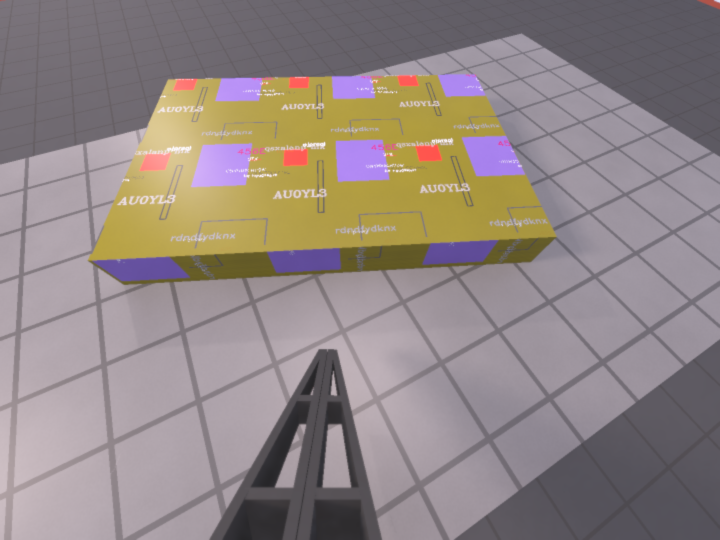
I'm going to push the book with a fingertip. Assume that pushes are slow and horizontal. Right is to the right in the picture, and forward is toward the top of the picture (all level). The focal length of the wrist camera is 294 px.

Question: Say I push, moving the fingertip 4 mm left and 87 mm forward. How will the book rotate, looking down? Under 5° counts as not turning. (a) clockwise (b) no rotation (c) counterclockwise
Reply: b

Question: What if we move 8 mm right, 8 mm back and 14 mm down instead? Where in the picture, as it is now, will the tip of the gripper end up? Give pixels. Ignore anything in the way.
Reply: (347, 380)

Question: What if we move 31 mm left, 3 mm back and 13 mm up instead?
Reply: (237, 352)
